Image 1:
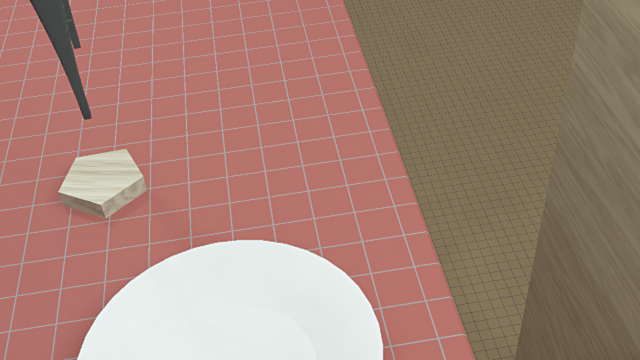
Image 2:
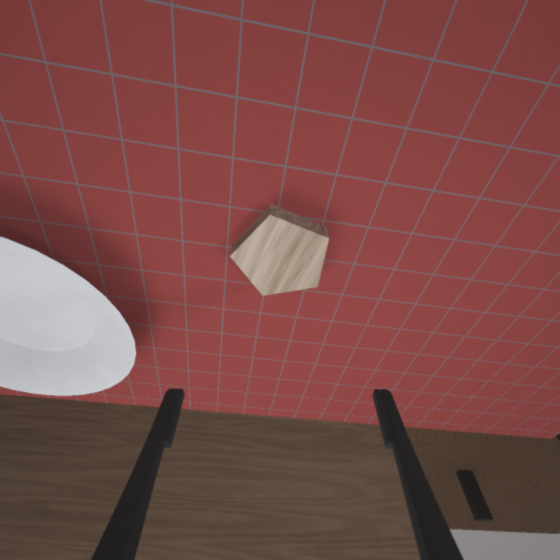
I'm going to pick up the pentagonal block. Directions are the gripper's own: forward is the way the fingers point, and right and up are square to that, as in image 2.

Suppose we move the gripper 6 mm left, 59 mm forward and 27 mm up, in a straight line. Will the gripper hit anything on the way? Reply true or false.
false

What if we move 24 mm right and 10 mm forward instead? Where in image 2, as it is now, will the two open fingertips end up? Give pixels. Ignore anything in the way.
(248, 369) and (426, 370)

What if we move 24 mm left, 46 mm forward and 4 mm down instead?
(160, 313) and (303, 313)
